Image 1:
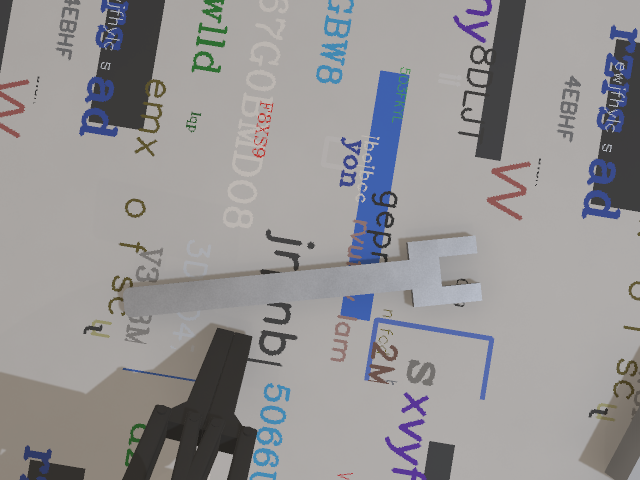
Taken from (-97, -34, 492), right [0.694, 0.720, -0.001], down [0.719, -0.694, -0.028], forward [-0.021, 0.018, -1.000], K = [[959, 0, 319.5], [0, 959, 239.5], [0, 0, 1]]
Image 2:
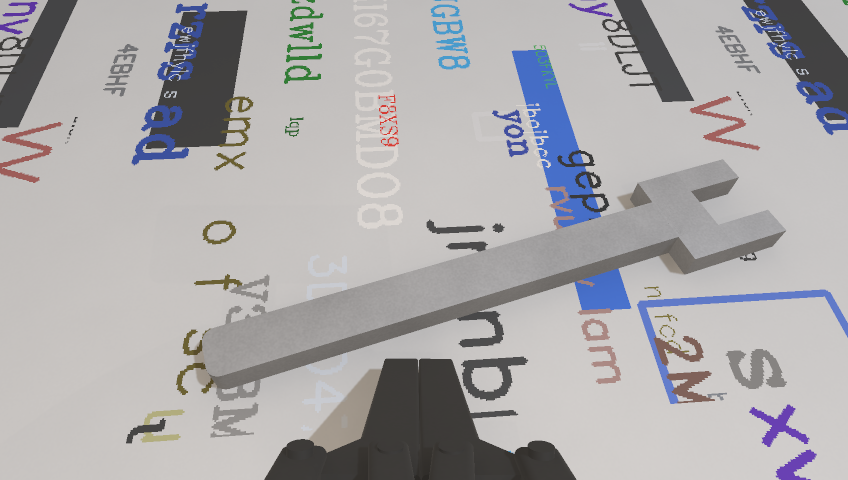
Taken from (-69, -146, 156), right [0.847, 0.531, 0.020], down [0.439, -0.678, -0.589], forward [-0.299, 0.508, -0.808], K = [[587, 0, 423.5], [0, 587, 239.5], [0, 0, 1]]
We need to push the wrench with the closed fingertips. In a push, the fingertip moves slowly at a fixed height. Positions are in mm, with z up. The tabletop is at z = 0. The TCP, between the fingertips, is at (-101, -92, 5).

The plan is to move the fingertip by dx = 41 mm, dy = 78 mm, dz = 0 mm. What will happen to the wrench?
It slides along with almost no turn.

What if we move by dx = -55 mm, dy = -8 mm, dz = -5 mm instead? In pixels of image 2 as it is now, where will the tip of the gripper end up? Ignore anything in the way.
(247, 315)
